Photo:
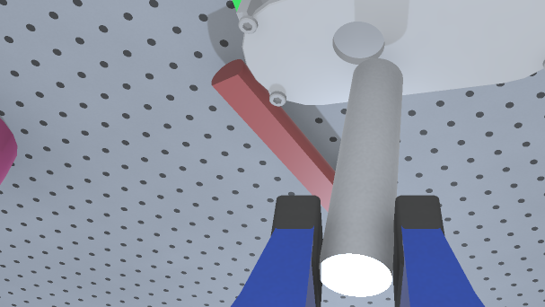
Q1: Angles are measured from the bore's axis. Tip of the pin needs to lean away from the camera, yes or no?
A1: No
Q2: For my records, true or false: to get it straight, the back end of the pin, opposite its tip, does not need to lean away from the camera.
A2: False
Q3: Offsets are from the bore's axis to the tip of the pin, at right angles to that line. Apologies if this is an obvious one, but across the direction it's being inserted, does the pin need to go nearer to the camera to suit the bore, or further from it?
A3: nearer
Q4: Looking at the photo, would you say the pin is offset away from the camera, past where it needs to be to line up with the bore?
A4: Yes
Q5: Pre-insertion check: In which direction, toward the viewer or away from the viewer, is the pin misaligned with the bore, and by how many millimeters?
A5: Away from the viewer, 7.1 mm
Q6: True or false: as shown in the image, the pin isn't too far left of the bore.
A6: True
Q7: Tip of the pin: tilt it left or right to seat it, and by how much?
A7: Left by 3°
